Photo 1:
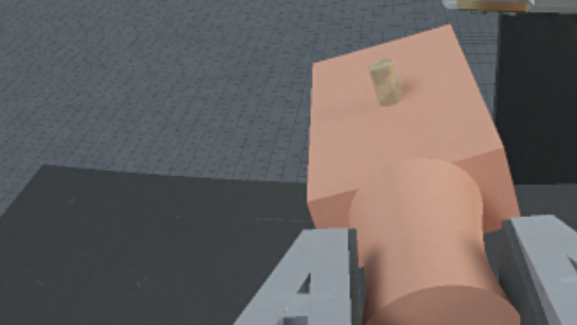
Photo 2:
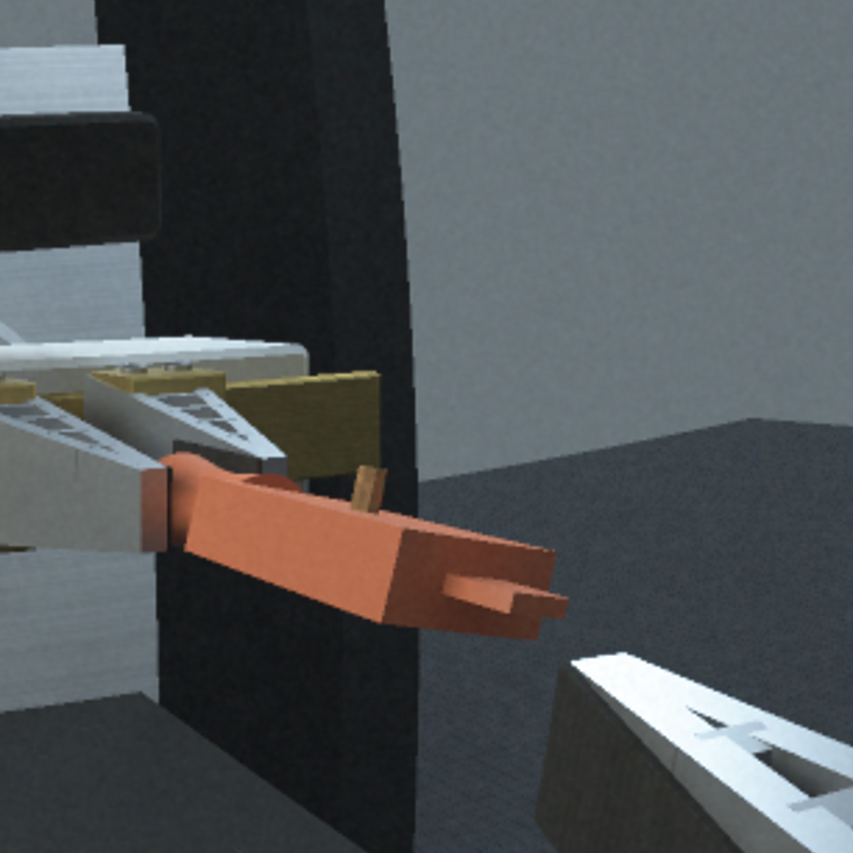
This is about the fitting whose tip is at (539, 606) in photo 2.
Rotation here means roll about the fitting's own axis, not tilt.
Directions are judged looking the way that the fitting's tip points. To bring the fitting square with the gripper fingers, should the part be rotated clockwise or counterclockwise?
clockwise

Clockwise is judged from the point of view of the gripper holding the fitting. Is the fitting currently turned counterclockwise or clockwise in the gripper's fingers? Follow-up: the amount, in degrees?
14.2 degrees counterclockwise

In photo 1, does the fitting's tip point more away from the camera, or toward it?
away

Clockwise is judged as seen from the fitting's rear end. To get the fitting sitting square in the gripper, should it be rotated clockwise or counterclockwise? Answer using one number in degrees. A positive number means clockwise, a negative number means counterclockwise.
+14.2

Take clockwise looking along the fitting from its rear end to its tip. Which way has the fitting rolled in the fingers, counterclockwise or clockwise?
counterclockwise
